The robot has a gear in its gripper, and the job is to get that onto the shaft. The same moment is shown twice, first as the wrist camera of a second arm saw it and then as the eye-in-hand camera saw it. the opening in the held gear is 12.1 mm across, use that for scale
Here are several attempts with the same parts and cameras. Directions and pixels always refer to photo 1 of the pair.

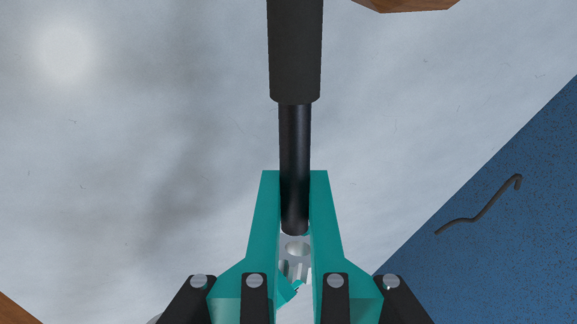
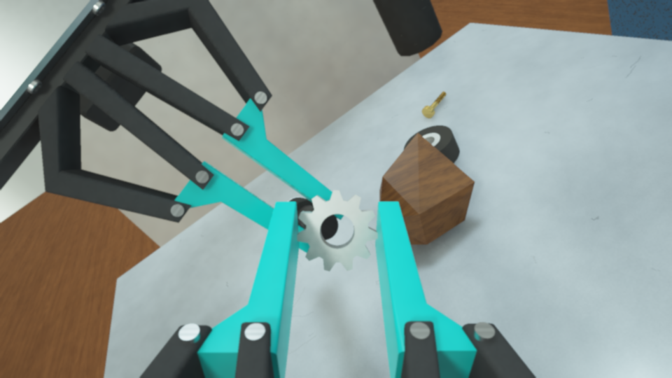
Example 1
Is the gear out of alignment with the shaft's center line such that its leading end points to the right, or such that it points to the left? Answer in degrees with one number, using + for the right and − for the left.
6
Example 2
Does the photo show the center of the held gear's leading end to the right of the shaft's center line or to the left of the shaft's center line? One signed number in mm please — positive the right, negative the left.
1.6
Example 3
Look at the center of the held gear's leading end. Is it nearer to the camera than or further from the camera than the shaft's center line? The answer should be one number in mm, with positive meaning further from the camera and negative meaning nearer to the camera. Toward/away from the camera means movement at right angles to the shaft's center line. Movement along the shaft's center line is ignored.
2.2

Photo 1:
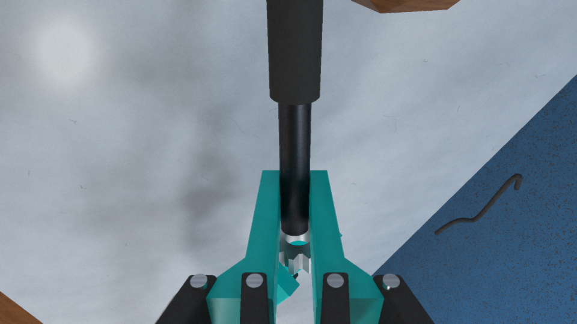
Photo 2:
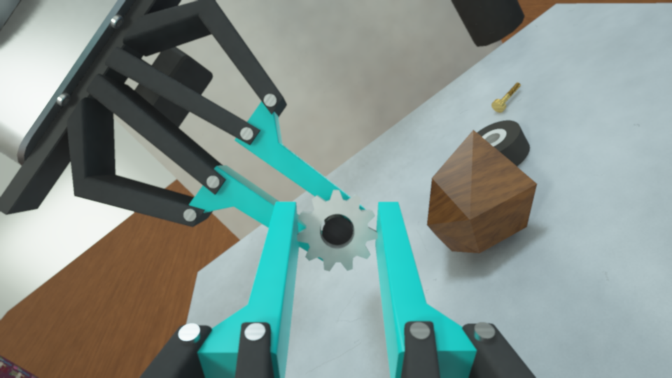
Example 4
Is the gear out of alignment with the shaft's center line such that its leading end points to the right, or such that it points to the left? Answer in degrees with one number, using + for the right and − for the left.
-1
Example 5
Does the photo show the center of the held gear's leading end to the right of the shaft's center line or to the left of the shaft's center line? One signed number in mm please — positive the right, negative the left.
1.6
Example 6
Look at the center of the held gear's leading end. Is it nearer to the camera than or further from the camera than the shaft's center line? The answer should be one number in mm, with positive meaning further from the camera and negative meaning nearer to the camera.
-1.1

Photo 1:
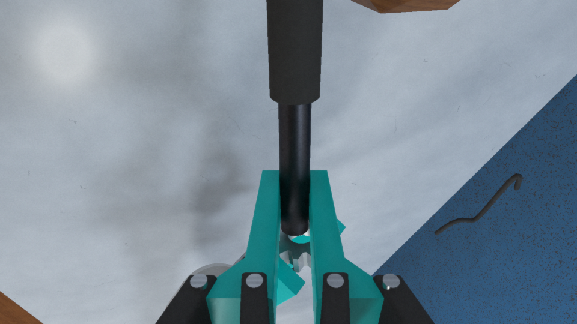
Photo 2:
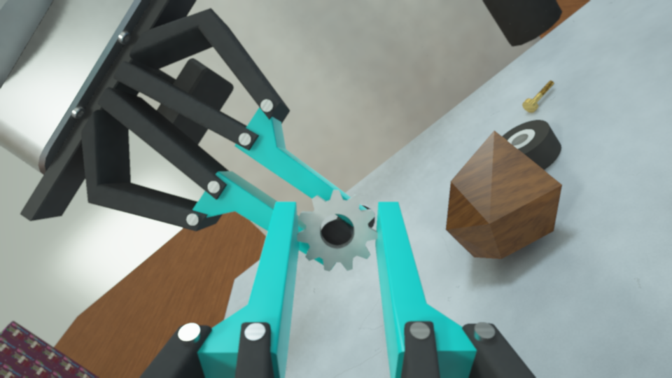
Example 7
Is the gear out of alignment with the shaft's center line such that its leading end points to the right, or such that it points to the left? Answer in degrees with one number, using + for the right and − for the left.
-4
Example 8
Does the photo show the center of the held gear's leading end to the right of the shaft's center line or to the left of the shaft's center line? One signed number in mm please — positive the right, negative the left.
3.0
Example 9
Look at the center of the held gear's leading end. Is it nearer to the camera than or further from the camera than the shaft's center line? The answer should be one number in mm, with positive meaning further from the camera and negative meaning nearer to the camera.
-0.8
